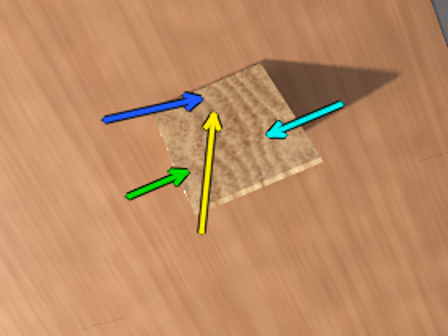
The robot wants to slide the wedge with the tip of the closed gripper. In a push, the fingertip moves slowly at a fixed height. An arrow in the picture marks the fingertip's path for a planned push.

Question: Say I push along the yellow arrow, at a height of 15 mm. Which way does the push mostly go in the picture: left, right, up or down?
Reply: up

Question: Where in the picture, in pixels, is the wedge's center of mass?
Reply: (230, 143)

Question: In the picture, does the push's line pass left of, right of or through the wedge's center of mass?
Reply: Left of it

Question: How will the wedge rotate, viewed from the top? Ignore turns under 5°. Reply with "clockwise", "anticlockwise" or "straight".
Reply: clockwise
